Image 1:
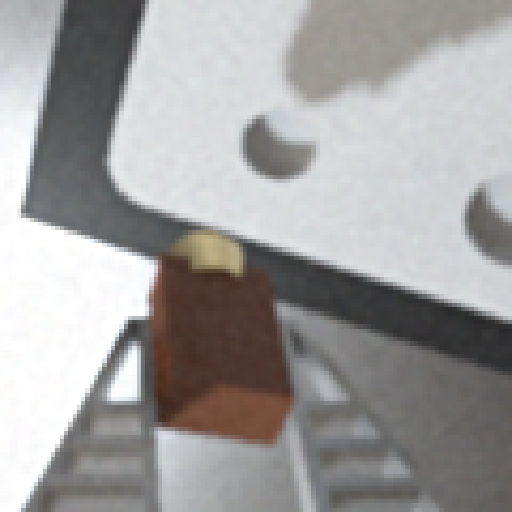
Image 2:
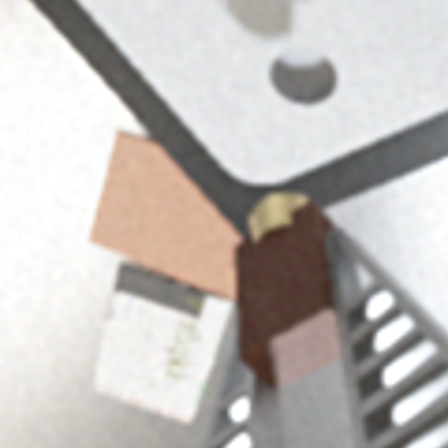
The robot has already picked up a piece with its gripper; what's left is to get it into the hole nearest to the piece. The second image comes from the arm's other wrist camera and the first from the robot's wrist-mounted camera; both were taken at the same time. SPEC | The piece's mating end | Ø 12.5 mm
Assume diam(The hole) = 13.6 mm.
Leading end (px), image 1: x=203, y=261
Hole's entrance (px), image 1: x=279, y=145
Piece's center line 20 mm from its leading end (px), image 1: x=215, y=352
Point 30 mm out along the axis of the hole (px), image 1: x=268, y=226
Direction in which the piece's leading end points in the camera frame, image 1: [0.01, -0.55, 0.84]
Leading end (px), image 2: x=285, y=218
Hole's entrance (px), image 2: x=303, y=77
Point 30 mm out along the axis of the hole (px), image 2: x=272, y=175
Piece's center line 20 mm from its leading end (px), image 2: x=295, y=298
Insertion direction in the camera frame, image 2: [0.27, -0.58, 0.77]
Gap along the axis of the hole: 25.4 mm
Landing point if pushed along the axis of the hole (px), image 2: x=308, y=134
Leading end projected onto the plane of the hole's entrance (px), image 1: x=221, y=191
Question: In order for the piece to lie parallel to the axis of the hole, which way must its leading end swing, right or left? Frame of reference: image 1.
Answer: Right
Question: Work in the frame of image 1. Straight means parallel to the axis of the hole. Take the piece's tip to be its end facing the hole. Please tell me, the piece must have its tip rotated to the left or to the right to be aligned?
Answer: To the right.
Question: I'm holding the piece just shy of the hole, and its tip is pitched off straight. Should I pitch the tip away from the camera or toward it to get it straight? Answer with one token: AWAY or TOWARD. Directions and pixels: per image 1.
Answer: AWAY
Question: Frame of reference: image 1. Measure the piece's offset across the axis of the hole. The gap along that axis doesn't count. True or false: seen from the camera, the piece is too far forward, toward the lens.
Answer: False
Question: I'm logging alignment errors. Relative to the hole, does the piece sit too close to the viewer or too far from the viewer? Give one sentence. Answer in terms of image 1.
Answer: It sits too far from the viewer.
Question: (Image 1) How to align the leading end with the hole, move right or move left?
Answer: Right
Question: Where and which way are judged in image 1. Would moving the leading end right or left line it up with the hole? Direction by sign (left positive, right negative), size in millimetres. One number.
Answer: -8.5
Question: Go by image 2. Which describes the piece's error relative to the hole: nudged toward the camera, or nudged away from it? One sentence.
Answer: It's nudged away from the camera.
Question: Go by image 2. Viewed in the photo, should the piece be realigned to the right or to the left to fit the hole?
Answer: Left
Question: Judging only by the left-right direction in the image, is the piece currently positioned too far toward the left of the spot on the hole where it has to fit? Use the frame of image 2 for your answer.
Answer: No
